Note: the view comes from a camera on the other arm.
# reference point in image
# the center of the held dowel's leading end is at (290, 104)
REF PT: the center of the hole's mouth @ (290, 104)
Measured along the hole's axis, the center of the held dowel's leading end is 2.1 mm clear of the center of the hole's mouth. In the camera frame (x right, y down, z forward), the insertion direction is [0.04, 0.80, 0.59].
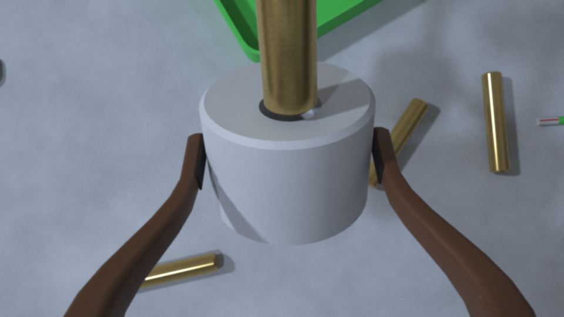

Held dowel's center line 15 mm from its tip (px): (288, 47)
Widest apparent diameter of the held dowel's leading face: 45 px
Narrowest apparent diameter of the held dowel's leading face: 23 px
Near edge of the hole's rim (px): (290, 121)
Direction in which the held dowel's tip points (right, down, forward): [0.05, 0.80, 0.60]
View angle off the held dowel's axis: 60°
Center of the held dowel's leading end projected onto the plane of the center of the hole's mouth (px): (290, 111)
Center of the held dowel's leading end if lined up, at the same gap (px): (289, 97)

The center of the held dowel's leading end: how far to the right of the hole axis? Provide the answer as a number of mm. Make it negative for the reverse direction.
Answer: 0.1

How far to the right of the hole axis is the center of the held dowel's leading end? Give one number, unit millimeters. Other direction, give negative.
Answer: 0.1

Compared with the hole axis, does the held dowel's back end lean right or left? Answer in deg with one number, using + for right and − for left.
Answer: -1

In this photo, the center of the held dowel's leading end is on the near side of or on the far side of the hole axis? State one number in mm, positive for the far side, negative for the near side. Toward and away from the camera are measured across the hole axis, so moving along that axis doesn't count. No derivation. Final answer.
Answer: -3.3
